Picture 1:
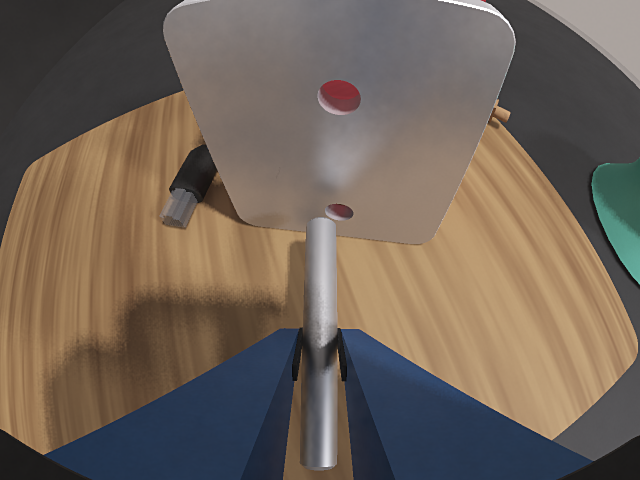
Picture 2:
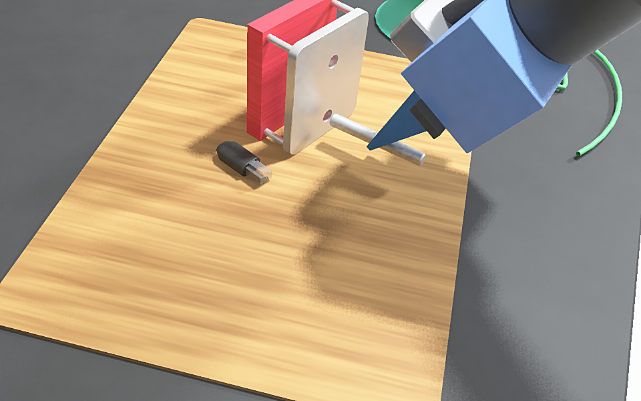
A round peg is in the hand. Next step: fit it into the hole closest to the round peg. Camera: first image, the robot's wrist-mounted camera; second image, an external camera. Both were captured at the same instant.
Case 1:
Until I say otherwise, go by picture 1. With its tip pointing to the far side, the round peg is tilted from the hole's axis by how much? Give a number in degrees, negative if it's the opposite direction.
1

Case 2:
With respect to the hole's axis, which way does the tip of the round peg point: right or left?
Left

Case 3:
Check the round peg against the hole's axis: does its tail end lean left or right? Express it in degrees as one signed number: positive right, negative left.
9

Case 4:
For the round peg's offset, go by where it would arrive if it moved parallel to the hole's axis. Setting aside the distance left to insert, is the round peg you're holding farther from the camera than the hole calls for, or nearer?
Nearer

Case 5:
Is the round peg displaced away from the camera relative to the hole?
No

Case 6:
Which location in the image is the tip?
[321, 223]

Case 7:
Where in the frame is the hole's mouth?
[339, 212]

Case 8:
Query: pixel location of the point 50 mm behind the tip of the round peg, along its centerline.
[319, 379]

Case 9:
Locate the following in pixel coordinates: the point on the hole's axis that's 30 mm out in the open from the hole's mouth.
[326, 291]

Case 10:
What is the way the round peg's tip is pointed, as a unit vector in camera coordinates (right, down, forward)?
[0.01, -0.87, 0.49]

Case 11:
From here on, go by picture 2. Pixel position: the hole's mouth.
[327, 115]

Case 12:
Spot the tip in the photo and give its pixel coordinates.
[332, 119]

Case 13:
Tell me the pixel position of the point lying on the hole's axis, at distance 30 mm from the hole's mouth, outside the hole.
[359, 134]

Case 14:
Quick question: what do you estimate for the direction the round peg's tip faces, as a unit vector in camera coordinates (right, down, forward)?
[-0.85, -0.42, 0.31]

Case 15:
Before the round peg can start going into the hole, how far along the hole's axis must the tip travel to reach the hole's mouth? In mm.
8 mm

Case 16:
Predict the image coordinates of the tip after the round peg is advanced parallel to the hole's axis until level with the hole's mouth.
[323, 114]

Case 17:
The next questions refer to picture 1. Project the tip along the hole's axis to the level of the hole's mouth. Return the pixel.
[324, 203]
